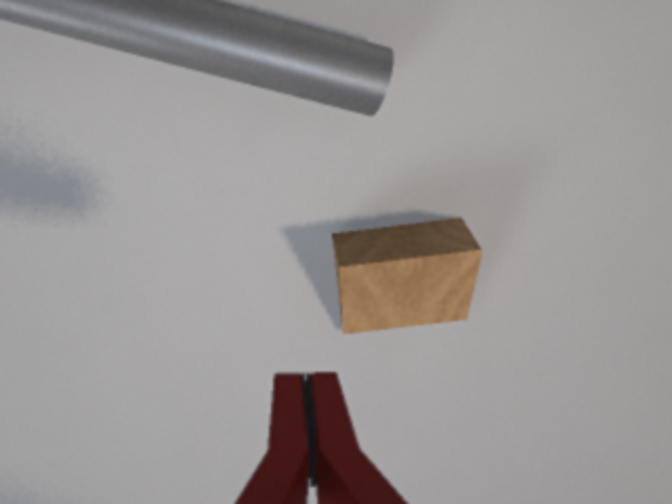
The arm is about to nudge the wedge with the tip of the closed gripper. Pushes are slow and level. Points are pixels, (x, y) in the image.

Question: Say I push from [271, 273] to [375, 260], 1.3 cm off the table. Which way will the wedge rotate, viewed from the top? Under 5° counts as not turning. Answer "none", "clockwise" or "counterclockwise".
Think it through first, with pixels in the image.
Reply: In the image, it goes mostly right.
The center of mass is at [403, 274]. Projected to the push's height, it's at [406, 281].
The push's line passes above the center of mass.
Pushing right, above the center of mass, turns it clockwise.
Answer: clockwise
